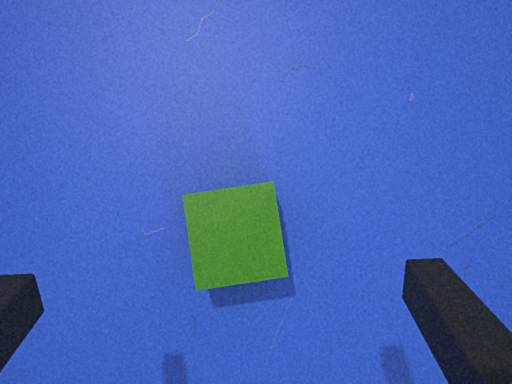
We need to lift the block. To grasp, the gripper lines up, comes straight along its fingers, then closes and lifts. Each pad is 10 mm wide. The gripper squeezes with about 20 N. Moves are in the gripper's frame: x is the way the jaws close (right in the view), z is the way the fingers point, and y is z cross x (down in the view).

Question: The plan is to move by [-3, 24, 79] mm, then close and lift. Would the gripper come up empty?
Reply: No.

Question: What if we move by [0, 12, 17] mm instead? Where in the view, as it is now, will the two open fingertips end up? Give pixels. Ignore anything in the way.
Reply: [79, 293] and [379, 281]

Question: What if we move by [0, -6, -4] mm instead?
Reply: [23, 279] and [412, 264]
